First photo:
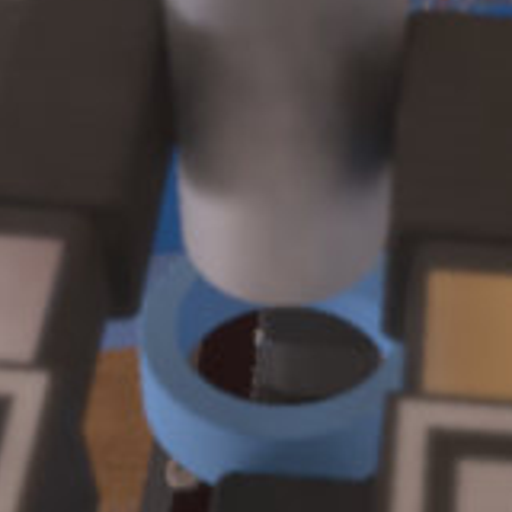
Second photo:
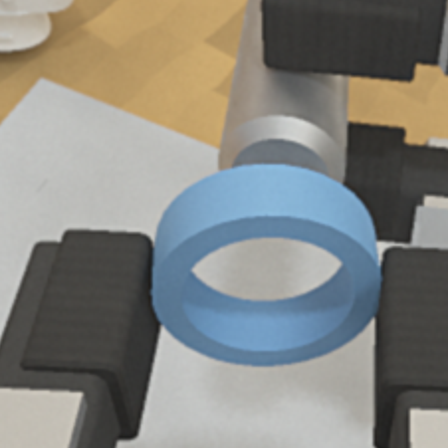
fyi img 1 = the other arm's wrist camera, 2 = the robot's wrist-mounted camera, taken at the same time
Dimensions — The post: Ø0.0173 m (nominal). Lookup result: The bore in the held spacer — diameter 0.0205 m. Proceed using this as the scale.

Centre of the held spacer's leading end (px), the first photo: (287, 321)
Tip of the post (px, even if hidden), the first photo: (285, 239)
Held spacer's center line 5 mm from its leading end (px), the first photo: (286, 357)
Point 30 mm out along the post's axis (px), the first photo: (284, 427)
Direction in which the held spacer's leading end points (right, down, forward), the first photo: [0.09, -0.77, -0.63]
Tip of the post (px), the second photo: (280, 178)
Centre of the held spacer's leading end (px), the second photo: (266, 247)
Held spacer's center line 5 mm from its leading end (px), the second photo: (267, 276)
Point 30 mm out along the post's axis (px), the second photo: (259, 356)
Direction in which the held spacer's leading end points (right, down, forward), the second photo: [-0.09, -0.79, 0.60]
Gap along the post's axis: 13 mm
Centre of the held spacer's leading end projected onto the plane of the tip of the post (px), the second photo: (274, 178)
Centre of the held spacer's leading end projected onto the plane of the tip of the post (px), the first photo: (287, 233)
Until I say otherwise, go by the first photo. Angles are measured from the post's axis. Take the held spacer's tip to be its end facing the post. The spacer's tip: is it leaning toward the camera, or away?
away
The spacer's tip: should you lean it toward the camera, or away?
toward
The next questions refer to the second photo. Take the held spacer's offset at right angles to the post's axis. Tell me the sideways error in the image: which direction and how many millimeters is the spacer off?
Left, 1 mm
